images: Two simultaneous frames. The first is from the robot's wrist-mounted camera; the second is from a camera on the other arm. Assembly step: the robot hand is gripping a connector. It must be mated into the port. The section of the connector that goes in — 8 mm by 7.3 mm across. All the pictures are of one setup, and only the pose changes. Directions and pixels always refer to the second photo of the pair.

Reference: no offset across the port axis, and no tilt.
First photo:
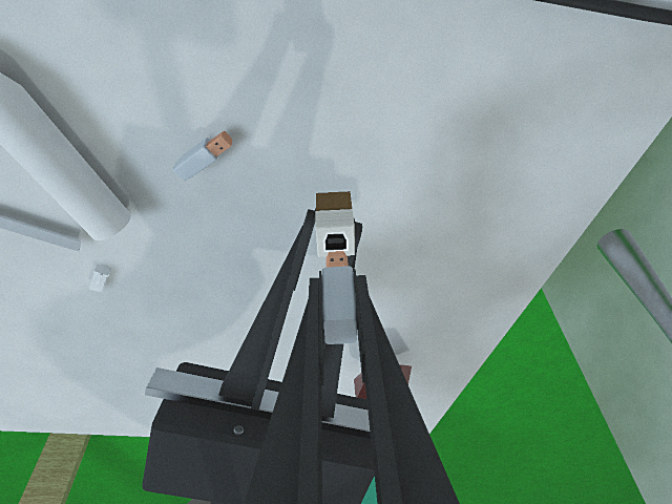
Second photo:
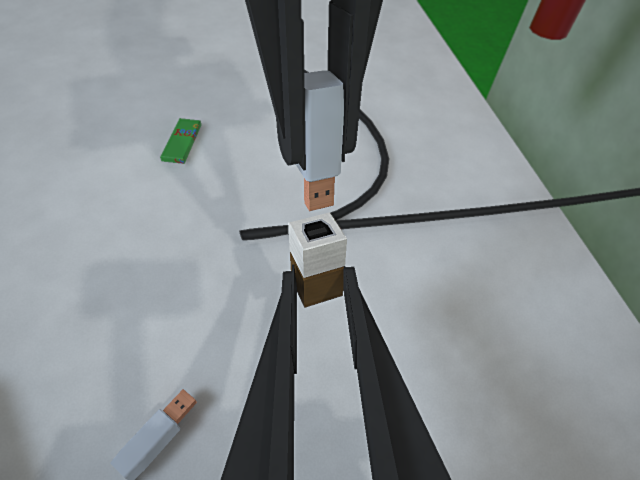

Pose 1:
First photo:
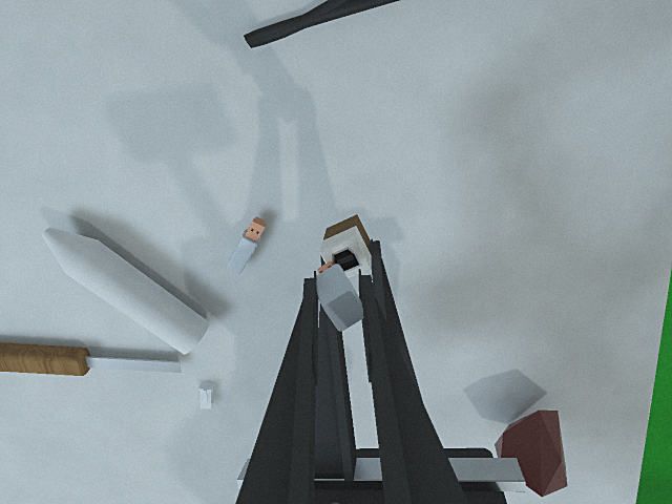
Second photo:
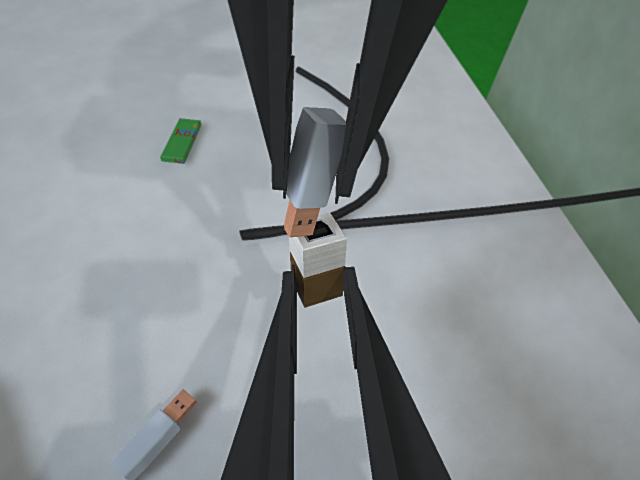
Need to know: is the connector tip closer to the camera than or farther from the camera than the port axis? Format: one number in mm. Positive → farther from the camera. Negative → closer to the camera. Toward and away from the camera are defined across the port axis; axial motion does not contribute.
-3
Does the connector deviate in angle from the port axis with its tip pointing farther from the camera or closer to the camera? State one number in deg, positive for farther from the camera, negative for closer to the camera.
-5.0
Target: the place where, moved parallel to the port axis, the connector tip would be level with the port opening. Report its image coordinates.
(296, 236)

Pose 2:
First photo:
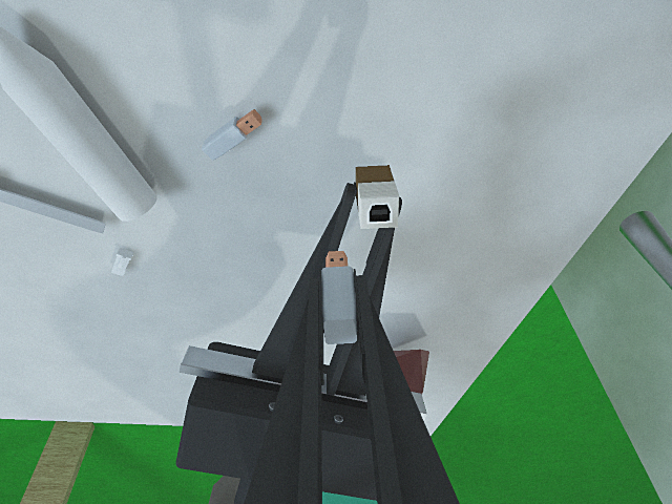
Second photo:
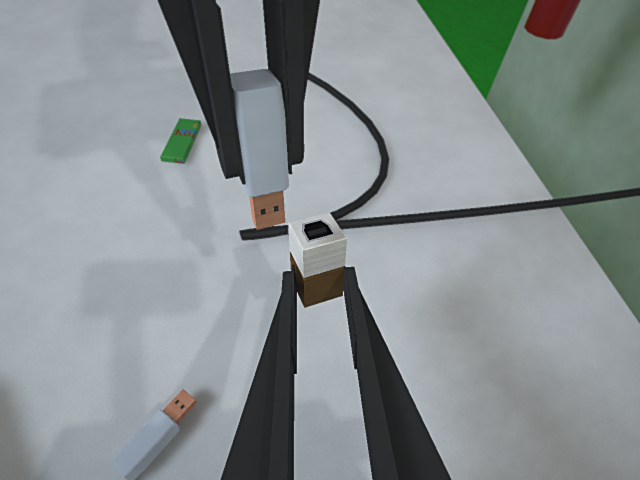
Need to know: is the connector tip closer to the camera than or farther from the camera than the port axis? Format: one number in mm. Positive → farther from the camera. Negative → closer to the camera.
-14
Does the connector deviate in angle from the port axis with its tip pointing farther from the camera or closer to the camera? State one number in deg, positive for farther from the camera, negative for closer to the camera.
-0.4
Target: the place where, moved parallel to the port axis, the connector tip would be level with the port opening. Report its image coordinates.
(271, 262)

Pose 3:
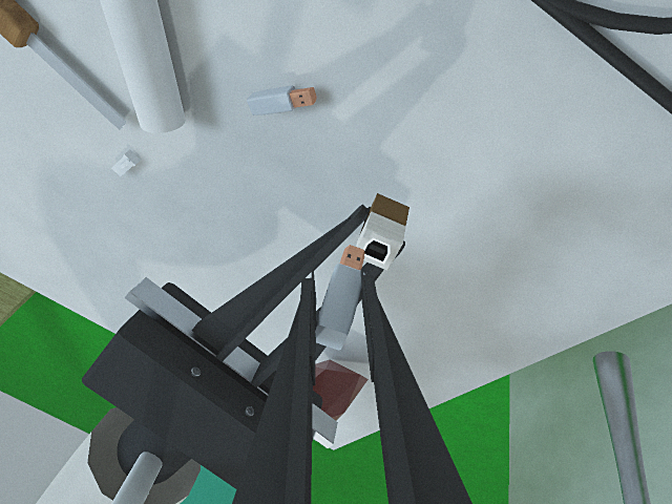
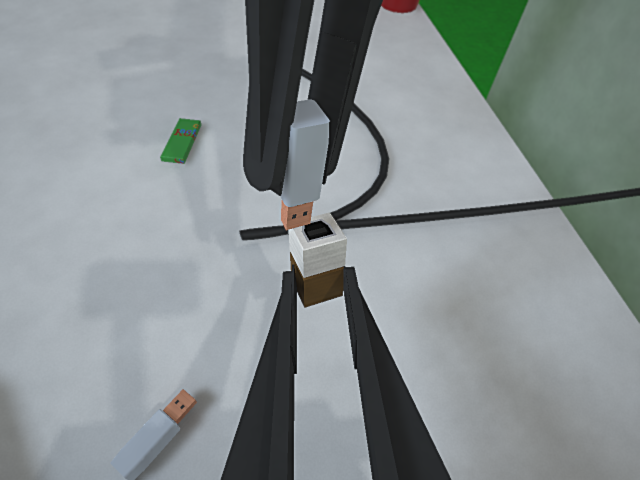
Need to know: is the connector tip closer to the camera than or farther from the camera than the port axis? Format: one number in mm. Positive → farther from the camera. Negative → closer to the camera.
-3
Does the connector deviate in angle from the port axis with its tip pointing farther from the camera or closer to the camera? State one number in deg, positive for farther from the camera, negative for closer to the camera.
8.1
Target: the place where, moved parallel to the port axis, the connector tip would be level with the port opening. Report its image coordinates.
(294, 235)

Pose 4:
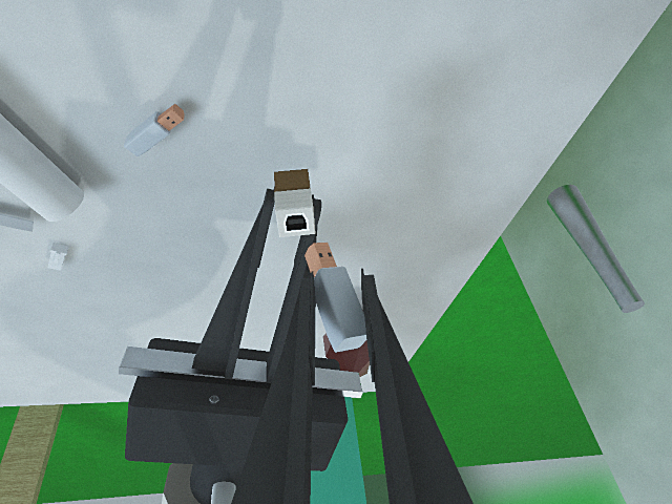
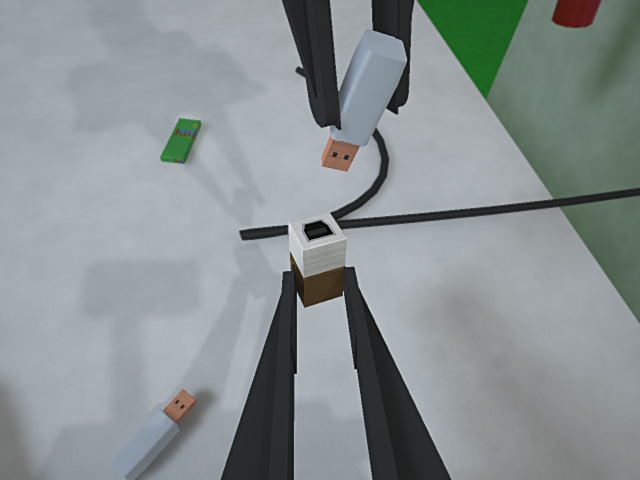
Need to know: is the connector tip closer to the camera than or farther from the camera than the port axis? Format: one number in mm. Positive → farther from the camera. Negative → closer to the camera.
7
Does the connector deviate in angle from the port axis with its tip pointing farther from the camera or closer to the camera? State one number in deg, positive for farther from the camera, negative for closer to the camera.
10.5
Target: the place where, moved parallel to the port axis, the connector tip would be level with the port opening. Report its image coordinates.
(331, 216)

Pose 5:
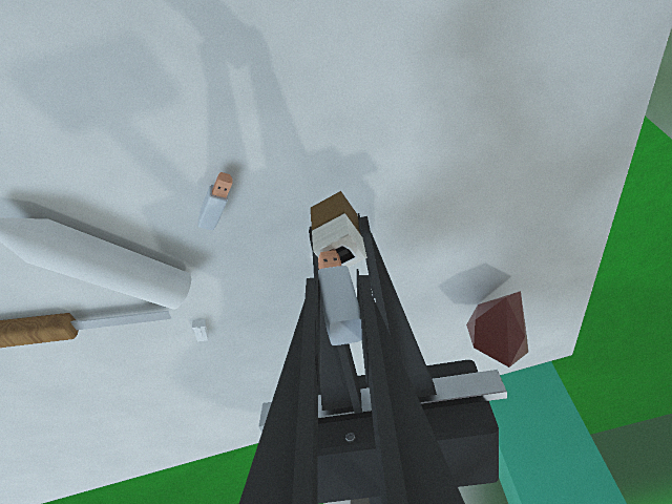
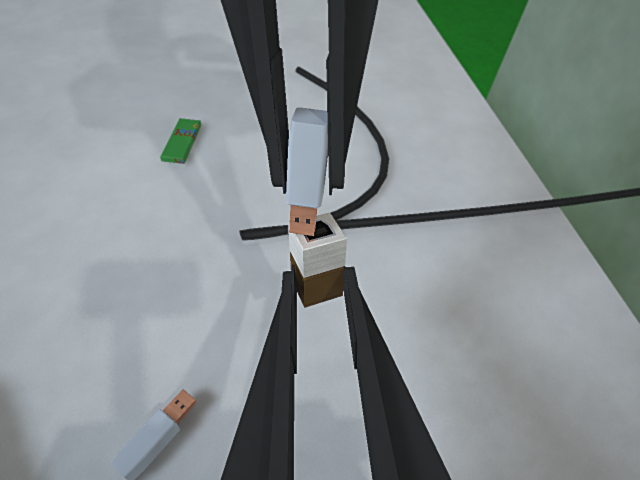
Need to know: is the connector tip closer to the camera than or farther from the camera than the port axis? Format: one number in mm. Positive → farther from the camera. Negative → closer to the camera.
0
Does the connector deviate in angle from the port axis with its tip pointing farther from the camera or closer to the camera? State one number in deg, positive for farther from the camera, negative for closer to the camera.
-4.0
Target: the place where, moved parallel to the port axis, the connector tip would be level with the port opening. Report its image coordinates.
(303, 229)
